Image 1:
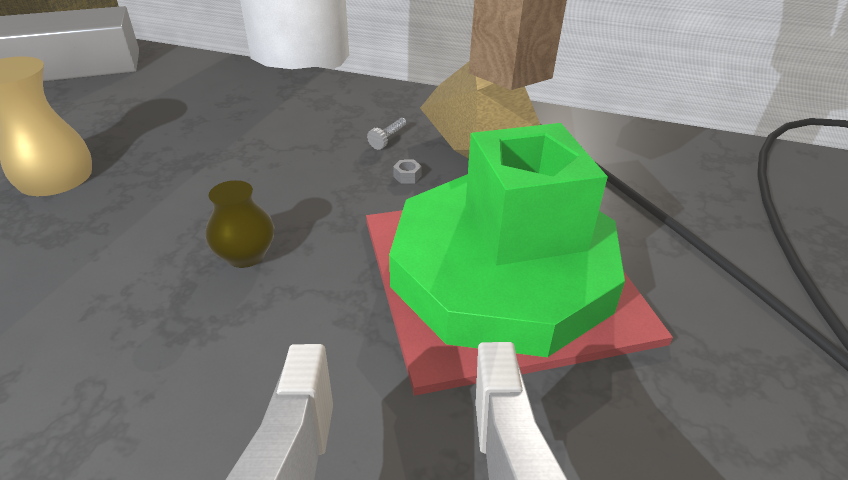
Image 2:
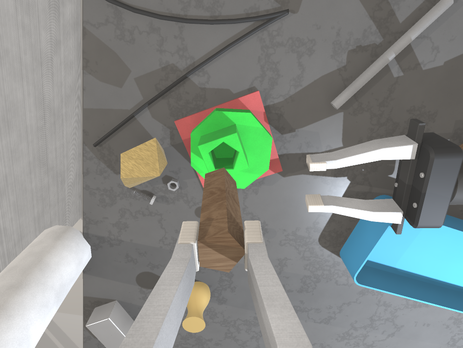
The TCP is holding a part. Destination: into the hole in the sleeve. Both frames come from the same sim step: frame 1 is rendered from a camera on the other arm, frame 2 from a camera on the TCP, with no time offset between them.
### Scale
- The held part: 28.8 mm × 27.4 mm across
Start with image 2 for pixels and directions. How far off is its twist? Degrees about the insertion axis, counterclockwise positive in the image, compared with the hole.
-19

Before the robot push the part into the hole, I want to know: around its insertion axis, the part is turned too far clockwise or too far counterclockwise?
Too far clockwise

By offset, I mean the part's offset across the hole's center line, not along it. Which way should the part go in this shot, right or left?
It should go right.

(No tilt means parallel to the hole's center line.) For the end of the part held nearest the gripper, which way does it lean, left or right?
right

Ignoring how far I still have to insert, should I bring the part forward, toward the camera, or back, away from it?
I should bring it forward.
